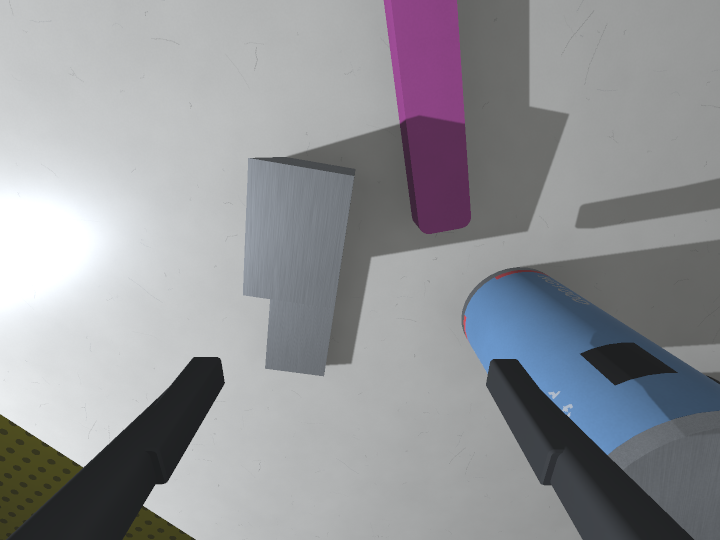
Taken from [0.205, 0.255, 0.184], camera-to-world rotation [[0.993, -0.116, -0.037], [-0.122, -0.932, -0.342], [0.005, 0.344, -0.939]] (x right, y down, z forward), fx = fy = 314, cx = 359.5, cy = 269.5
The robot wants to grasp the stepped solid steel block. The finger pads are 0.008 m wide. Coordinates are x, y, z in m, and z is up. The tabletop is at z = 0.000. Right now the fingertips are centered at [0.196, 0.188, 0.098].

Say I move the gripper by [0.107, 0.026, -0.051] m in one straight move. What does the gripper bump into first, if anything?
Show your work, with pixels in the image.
Path of the gripper's tip: [356, 371] to [590, 223]
Height above the table: 0.098 m to 0.047 m
Nothing is in the way.
Answer: Nothing
